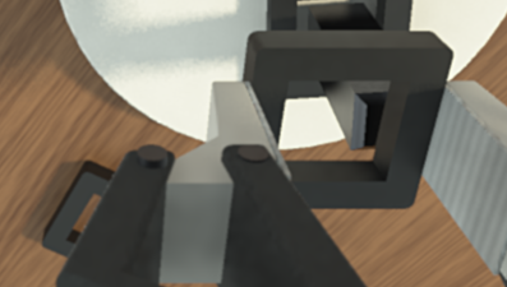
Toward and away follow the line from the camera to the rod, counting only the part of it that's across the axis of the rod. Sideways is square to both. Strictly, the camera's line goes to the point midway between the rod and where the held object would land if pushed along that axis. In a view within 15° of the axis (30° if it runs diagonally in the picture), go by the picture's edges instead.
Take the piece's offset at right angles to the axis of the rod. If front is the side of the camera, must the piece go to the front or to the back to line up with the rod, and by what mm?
To the back, 14 mm.
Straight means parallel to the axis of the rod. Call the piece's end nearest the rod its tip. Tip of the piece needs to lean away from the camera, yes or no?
Yes
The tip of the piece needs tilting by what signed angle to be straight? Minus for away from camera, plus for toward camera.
-3°
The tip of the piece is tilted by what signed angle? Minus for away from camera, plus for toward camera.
+3°
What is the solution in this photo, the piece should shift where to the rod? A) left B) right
B
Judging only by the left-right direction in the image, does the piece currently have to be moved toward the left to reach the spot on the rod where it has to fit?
No
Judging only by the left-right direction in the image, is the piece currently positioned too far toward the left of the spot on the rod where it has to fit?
Yes
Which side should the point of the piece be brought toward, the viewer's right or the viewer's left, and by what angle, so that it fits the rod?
The viewer's right, 4°
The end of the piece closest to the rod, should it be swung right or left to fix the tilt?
It should be swung right.
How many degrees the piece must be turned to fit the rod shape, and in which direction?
6° counterclockwise
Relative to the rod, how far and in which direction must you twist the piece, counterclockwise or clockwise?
Twist it 6° counterclockwise.
